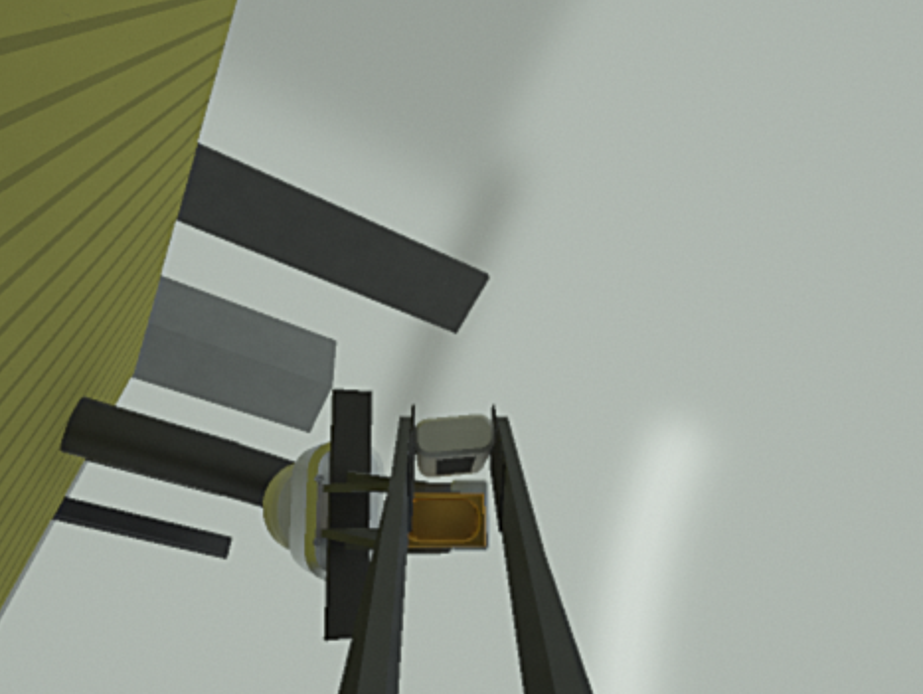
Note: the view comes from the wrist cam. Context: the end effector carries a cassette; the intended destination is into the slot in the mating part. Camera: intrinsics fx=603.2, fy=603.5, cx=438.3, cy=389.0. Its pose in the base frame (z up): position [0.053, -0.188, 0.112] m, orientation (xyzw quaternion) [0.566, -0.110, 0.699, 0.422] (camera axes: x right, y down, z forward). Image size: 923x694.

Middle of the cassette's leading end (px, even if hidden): [450, 459]
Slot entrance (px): [441, 520]
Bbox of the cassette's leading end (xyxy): [420, 445, 480, 474]
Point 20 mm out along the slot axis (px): [442, 522]
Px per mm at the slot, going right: 2.9
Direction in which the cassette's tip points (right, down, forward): [-0.01, 0.29, 0.96]
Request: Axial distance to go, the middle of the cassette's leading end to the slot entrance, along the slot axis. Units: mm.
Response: Hard to tell when looking along the axis: probably 0 to 17 mm. A side view would settle it.
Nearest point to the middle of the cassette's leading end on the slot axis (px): [441, 520]
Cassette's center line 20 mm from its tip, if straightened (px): [452, 456]
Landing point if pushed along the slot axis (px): [450, 460]
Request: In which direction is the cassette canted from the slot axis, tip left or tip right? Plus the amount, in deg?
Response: 0°
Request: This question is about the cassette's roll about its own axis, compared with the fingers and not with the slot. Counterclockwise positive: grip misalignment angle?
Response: +6°
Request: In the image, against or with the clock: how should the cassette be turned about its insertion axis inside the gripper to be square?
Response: with the clock
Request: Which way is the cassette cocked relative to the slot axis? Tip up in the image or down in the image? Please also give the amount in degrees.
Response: 7° down
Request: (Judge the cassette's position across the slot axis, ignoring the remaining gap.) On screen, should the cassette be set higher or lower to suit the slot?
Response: lower
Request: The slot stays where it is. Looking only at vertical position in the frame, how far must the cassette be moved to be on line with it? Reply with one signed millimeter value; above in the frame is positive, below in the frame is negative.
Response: -20 mm
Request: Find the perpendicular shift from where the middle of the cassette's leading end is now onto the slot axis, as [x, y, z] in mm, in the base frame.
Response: [-16.7, -11.6, 2.4]
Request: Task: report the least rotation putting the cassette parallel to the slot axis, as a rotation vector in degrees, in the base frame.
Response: [0, 3, 6]
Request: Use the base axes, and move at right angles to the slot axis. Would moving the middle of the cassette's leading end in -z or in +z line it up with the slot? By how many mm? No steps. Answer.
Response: 2 mm +z
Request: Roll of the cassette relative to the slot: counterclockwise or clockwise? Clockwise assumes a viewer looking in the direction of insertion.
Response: Counterclockwise
